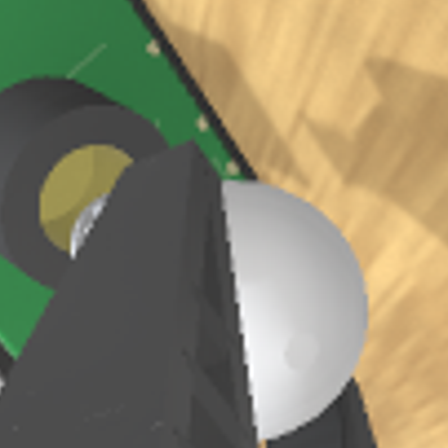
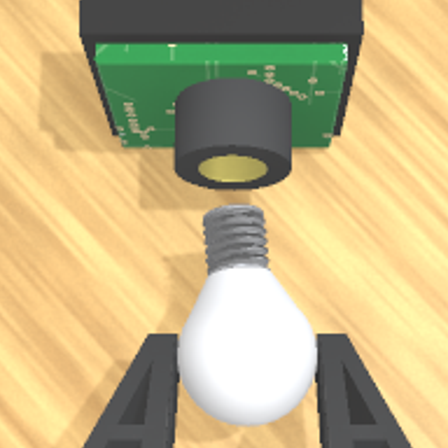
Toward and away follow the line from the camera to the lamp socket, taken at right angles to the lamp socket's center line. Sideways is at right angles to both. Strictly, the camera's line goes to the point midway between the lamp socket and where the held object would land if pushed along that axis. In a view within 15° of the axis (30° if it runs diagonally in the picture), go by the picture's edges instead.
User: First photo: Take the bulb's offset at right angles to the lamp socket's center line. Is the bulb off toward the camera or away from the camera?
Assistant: toward the camera
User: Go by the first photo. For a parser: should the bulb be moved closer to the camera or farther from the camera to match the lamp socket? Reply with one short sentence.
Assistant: It should be moved farther from the camera.
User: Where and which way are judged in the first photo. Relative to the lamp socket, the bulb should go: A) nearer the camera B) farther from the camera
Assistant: B
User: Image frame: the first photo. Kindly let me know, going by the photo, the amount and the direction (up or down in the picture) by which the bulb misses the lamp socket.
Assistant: Down, 2.2 mm
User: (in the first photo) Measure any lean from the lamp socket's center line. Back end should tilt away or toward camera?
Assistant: away
